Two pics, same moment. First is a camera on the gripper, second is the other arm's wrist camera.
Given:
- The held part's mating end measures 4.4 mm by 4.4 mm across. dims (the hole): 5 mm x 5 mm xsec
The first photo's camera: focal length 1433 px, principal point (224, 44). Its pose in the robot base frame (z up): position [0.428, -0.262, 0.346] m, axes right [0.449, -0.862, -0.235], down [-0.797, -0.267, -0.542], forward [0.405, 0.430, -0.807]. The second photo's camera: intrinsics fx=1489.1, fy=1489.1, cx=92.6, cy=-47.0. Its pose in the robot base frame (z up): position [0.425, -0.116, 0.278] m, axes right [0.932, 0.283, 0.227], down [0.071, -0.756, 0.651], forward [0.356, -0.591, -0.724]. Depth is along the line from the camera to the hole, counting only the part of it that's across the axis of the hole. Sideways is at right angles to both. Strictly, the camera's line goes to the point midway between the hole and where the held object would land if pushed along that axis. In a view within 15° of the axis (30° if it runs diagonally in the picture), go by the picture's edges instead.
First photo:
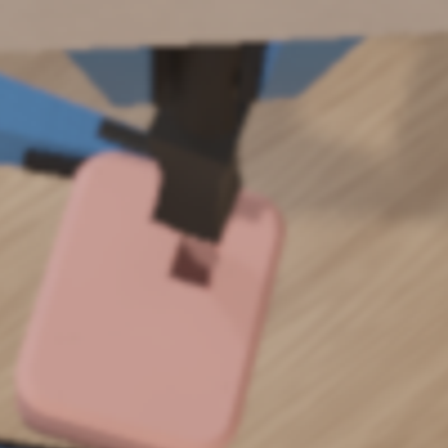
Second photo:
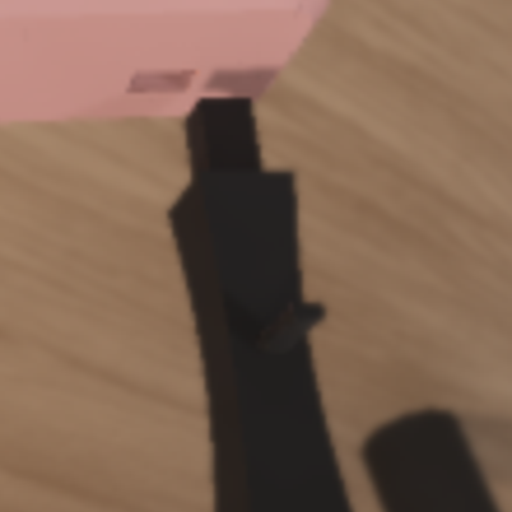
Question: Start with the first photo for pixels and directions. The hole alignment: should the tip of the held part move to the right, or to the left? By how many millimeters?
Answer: right, 2 mm

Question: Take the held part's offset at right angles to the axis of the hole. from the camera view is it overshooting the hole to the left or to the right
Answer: to the left

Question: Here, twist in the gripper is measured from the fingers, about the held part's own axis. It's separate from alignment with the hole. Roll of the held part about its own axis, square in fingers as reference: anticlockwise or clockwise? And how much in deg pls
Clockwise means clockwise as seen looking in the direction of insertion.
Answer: Unclear from this view: probably between 42° clockwise and 13° clockwise. I'd look again from closer, or from another side.

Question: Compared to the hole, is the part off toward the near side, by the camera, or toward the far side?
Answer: Toward the far side, 4 mm.

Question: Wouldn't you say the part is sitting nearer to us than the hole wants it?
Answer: No

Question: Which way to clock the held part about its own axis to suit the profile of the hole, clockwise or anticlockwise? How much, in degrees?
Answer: Hard to tell from this view: somewhere between 8° clockwise and 20° anticlockwise. A closer look or another angle would help.

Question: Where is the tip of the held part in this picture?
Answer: (195, 221)

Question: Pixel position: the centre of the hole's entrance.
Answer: (195, 263)

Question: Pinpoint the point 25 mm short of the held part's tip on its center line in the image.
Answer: (199, 148)

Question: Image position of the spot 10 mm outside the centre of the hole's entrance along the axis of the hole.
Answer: (206, 241)

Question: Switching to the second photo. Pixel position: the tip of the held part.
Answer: (216, 109)

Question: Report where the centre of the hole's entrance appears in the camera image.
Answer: (161, 83)

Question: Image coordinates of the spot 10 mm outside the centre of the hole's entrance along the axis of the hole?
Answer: (174, 202)

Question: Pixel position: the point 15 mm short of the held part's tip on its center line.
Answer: (245, 289)

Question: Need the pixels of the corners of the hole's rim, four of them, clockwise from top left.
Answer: (136, 73), (197, 71), (184, 92), (125, 94)

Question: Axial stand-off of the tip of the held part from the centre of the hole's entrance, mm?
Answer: 3 mm

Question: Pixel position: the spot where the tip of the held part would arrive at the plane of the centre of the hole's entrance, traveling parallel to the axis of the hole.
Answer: (212, 75)

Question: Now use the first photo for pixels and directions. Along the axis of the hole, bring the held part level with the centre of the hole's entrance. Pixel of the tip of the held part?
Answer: (192, 227)
